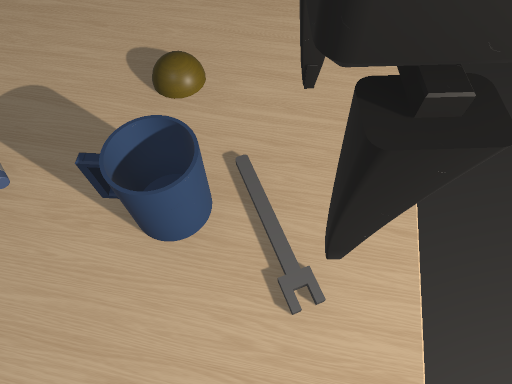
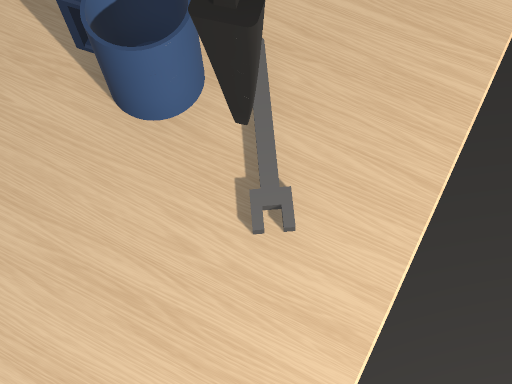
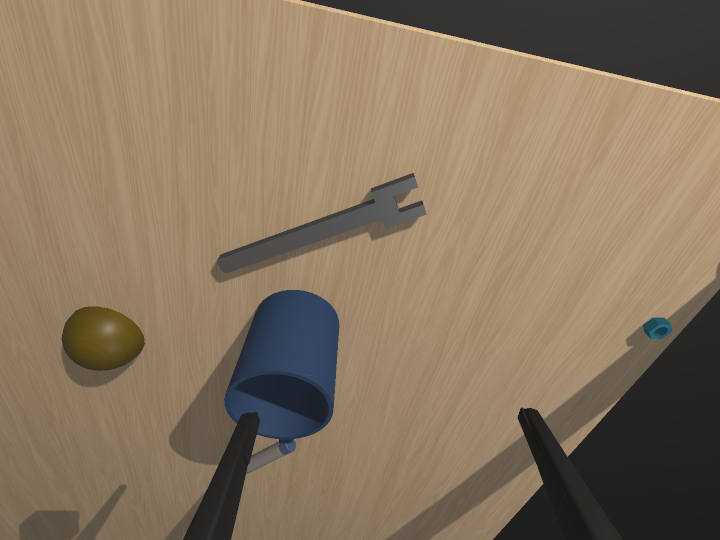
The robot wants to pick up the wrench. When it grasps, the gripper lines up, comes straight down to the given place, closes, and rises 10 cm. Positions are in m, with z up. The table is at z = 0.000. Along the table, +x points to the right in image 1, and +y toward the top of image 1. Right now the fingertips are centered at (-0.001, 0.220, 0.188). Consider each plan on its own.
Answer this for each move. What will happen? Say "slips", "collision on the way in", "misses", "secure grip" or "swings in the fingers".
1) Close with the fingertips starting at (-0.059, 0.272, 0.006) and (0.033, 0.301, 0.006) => secure grip
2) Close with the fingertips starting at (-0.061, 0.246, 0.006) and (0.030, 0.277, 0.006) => secure grip
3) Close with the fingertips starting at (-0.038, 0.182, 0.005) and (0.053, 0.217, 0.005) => secure grip
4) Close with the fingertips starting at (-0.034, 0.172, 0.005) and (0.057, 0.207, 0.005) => secure grip
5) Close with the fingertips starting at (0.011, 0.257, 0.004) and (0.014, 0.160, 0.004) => secure grip
